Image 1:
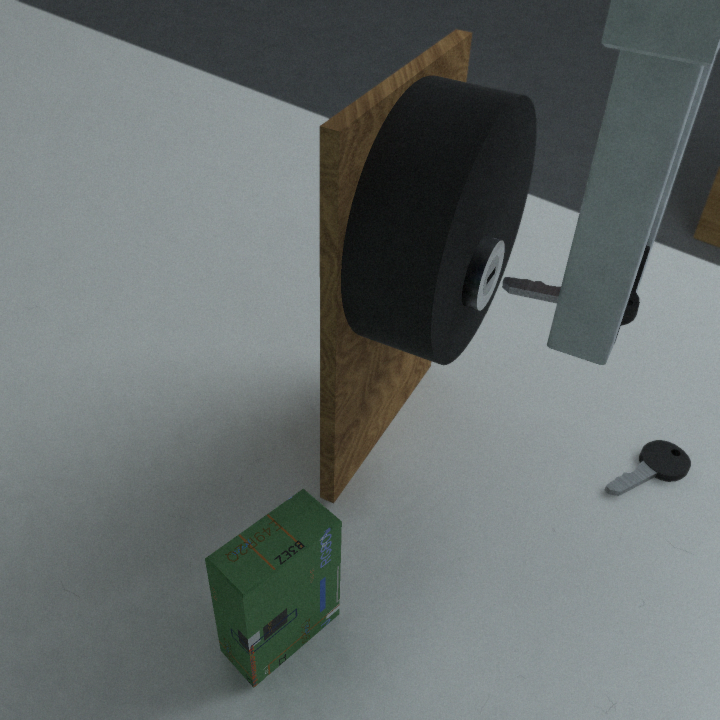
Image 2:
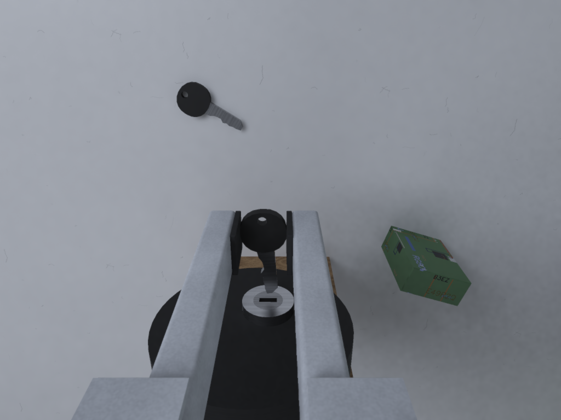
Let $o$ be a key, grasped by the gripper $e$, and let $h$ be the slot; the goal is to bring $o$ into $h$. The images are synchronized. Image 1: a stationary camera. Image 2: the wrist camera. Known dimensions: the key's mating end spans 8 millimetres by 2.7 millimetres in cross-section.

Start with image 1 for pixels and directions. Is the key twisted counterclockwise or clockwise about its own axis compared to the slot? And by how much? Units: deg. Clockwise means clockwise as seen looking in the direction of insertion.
0°
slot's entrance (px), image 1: [491, 275]
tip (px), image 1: [503, 282]
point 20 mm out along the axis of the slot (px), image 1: [548, 293]
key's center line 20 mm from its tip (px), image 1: [563, 294]
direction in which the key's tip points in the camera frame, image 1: [-0.91, -0.23, 0.34]
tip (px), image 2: [269, 291]
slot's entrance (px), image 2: [268, 300]
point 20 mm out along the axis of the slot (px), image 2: [267, 264]
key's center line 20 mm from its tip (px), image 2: [266, 256]
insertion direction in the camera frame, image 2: [0.00, 0.91, 0.42]
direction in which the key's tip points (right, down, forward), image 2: [0.07, 0.87, 0.49]
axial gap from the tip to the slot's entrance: 4.7 mm
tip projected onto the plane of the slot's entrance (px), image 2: [269, 299]
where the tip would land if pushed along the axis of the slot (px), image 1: [490, 277]
